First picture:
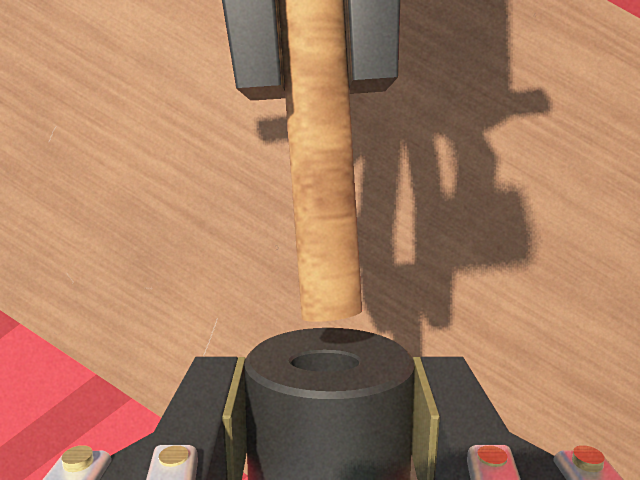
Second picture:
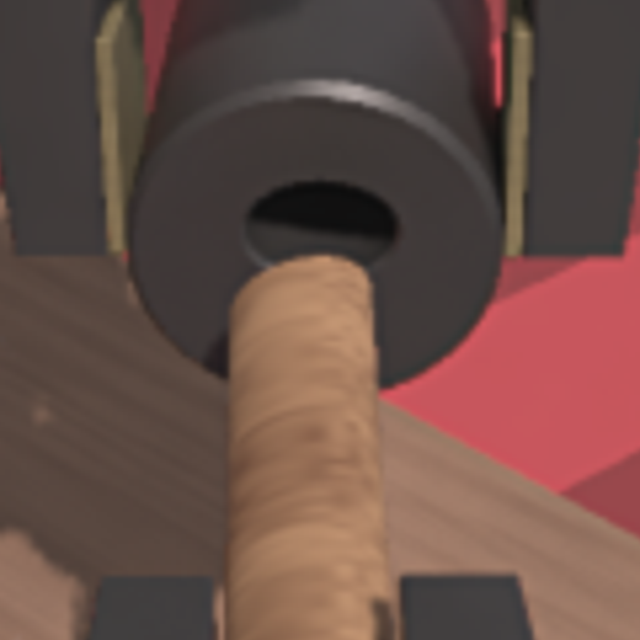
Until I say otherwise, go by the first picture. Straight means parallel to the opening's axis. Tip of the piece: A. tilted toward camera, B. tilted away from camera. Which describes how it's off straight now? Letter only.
A

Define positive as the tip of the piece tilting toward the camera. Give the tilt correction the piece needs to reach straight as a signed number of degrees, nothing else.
-4.1

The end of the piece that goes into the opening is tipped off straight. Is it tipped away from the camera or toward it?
toward

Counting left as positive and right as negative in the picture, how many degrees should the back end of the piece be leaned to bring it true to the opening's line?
-3.9°

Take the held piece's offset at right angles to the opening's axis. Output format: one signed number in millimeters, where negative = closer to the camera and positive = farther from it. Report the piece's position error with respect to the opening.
2

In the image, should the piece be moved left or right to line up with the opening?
Left
